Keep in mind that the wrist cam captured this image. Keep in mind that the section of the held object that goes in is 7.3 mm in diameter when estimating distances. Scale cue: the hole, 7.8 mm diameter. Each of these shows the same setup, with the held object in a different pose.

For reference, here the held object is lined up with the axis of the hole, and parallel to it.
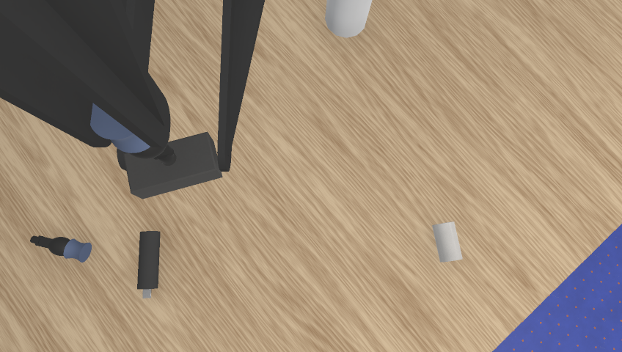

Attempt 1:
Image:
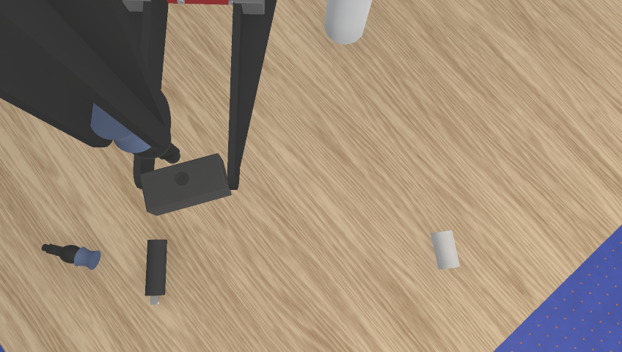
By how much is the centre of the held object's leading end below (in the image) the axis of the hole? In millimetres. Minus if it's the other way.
-7

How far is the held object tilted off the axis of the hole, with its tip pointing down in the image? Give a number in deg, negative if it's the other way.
0

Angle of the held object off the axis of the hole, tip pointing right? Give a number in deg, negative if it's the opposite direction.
4

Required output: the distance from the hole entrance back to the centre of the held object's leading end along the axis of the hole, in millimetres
18 mm

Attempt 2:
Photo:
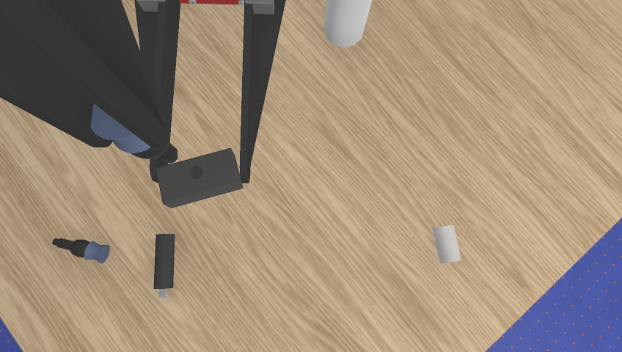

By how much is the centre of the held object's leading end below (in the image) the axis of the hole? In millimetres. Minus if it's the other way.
-1

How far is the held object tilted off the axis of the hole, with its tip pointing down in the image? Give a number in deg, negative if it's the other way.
0

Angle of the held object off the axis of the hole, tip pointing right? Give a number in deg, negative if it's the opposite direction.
2

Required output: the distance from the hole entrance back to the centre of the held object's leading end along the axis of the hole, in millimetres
27 mm

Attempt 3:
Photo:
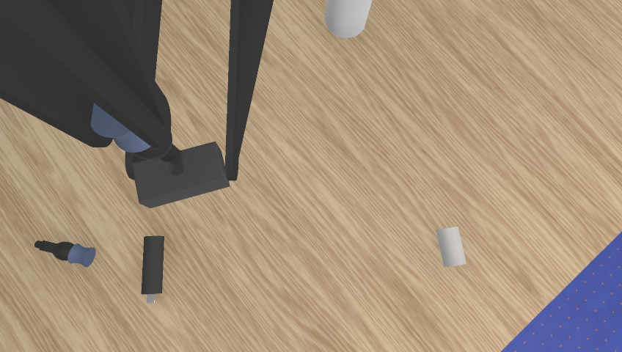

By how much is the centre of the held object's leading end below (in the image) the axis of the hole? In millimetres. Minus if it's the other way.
-3

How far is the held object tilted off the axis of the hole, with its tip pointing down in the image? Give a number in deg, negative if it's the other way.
2

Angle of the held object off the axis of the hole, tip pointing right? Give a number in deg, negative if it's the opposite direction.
5

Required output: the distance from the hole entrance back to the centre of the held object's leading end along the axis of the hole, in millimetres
4 mm

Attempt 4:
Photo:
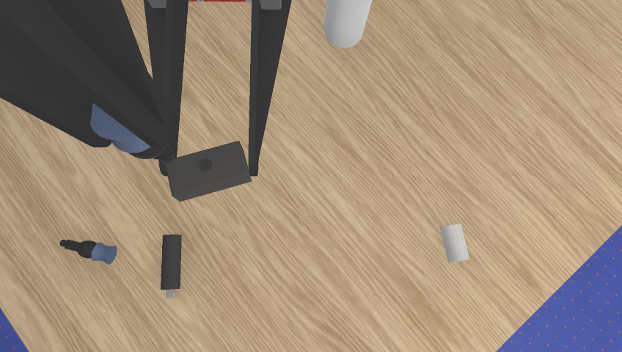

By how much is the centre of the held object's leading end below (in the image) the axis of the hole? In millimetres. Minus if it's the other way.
4

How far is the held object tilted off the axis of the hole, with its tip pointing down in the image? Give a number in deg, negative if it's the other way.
-1

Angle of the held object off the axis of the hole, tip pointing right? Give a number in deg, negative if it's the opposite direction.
-1

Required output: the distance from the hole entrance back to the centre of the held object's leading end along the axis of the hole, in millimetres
26 mm

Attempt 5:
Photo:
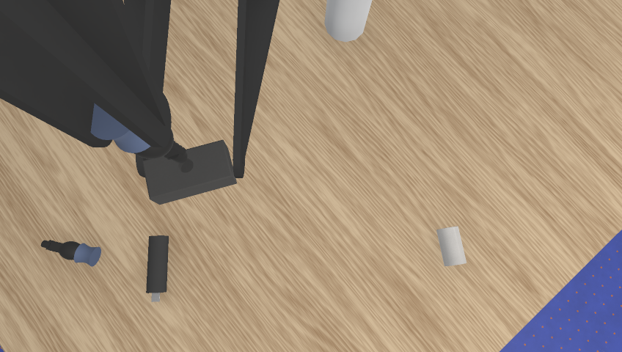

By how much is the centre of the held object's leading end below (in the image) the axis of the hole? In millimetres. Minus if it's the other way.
-1

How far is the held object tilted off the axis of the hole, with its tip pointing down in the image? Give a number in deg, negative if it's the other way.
-1

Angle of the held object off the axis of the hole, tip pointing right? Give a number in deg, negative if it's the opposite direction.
9

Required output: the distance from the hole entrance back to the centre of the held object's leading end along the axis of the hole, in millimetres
11 mm

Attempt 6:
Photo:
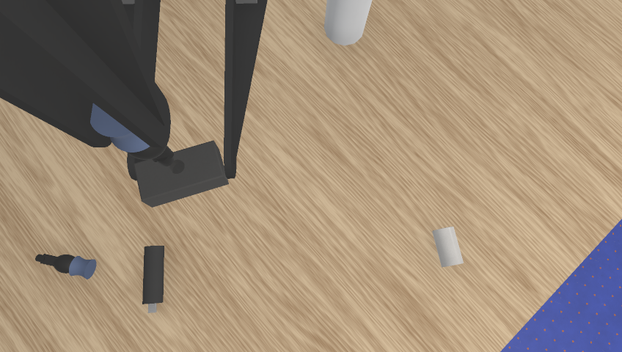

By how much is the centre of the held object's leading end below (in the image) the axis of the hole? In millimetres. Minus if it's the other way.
0

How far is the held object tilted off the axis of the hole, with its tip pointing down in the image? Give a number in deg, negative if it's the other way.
0

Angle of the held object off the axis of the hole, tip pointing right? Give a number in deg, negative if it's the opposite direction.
0

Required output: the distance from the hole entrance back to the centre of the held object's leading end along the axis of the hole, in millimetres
12 mm
